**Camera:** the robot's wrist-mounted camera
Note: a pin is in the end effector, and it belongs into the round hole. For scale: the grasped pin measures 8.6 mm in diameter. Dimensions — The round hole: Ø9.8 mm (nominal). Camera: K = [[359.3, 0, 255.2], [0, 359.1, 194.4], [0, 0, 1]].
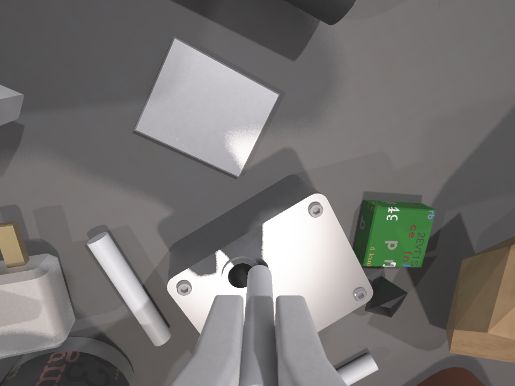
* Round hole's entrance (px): [241, 275]
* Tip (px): [259, 276]
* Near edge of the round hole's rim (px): [237, 264]
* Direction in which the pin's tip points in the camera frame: [0.01, -0.27, 0.96]
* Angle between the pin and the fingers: 0°
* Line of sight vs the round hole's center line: 30°
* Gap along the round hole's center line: 1 mm
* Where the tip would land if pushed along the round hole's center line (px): [259, 274]
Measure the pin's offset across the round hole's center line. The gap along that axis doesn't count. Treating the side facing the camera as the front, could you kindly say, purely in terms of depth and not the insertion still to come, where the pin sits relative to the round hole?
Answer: Behind it
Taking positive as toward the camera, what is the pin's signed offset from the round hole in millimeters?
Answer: -2 mm
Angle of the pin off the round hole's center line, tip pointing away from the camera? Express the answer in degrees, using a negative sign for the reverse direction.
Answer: +4
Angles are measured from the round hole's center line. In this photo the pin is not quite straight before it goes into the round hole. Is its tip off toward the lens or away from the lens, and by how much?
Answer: Away from the lens, 4°
